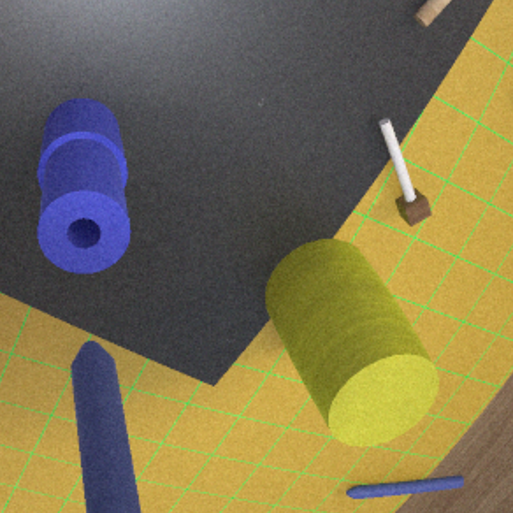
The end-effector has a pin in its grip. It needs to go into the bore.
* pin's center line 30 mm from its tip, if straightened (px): [94, 477]
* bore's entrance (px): [84, 233]
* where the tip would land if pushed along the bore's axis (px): [86, 235]
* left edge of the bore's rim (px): [67, 234]

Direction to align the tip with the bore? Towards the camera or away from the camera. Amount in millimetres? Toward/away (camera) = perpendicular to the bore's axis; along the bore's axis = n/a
towards, 0.6 mm

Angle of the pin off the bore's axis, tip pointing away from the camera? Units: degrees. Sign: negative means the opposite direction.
-9.5

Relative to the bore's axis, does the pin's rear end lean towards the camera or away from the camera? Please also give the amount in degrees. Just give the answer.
away, 9.5 deg
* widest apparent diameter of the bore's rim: 34 px
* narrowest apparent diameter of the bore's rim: 30 px
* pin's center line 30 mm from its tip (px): [111, 496]

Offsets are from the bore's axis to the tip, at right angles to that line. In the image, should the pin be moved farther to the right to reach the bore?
No

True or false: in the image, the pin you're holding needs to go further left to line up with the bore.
True
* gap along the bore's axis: 42.4 mm

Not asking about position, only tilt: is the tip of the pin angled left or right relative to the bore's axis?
left

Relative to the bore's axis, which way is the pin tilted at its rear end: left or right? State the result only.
right
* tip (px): [90, 347]
